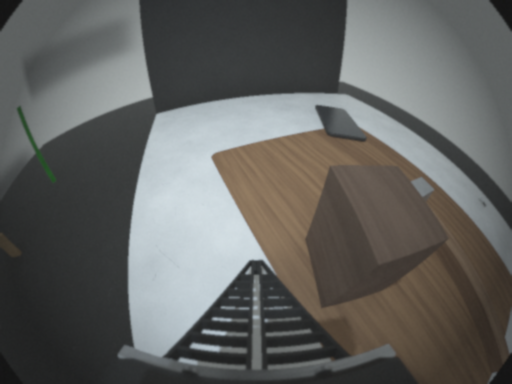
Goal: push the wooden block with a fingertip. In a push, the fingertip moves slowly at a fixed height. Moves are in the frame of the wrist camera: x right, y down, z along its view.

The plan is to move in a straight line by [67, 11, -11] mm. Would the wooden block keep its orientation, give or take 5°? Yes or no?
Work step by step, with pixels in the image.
The push goes from [256, 262] to [347, 275].
In the image, it goes mostly right.
The center of mass is at [365, 241]. Projected to the push's height, it's at [347, 262].
The push's line passes below the center of mass.
Pushing right, below the center of mass, turns it counterclockwise.
Answer: No
